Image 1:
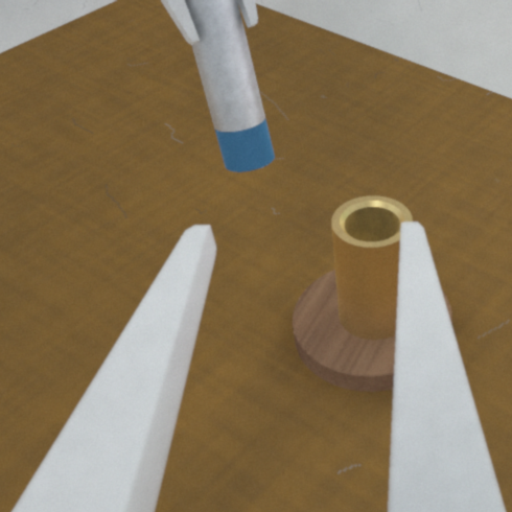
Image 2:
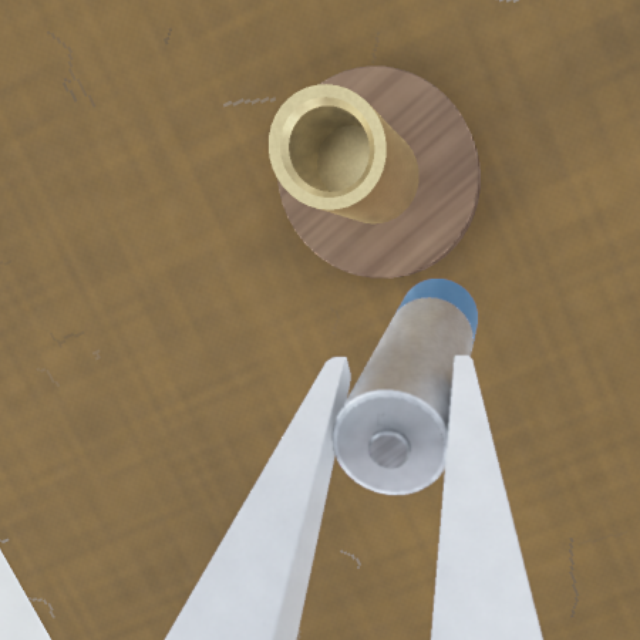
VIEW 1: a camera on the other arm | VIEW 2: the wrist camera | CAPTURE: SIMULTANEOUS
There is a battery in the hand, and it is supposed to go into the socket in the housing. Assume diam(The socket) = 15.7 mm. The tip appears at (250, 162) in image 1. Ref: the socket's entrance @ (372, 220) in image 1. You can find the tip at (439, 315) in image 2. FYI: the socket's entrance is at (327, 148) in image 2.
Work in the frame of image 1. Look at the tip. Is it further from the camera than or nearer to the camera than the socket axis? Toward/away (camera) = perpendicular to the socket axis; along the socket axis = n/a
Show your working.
Image 1: tip at (250, 162), socket at (372, 220)
Image 2: tip at (439, 315), socket at (327, 148)
Let g be the gap along the axis, d the offset away from image 1's camera, and s the offset to the right in image 1
s ≈ -32.5 mm
In image 1 it looks 17.7 mm out along the axis: 0.77 g + 0.63 d + 0.06 s = 17.7
In image 2 it looks 15.4 mm across the axis (down is positive): 0.99 d + 0.14 s = 15.4
Solving: g = 9.0 mm, d = 20.2 mm
So: Further

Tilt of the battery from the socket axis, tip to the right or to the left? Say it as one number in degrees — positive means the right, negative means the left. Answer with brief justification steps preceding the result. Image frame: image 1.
Tip at (250, 162)
30 mm back along its center line: (223, 59)
If it were straight, that would be at (235, 68)
The difference has a component of 12.7 px to the left
At about 3.84 px/mm, that's 12.7 / 3.84 = 3.3 mm
Its back end leans asin(3.3 / 30) = 6° that way, so its tip points to the right
So: 6

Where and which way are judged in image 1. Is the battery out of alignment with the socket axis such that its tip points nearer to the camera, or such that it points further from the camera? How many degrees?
Nearer, 13 degrees
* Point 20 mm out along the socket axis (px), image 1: (369, 162)
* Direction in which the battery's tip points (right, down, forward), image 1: [0.13, 0.85, 0.52]
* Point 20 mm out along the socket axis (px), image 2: (290, 125)
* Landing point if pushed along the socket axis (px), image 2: (445, 313)
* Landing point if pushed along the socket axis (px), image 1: (254, 186)
